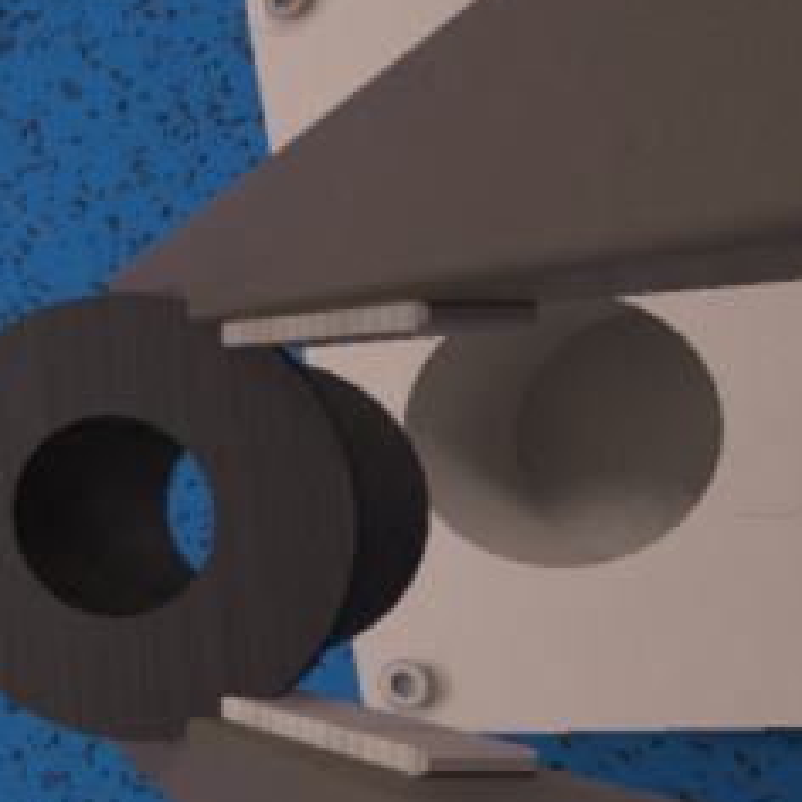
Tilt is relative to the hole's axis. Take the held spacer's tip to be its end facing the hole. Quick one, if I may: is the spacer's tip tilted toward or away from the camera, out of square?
Away
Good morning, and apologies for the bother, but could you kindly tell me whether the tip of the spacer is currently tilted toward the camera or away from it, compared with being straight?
Away
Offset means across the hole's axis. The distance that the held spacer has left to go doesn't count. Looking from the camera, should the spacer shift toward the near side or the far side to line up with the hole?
Near side
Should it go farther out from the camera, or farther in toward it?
Farther in toward the camera, 5.3 mm.
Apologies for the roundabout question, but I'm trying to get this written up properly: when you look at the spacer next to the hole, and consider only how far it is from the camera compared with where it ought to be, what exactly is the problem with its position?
It's too far from the camera
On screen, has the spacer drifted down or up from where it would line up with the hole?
Down
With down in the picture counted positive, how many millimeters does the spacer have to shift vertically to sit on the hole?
-8.6 mm
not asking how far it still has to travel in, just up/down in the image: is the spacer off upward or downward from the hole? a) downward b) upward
a
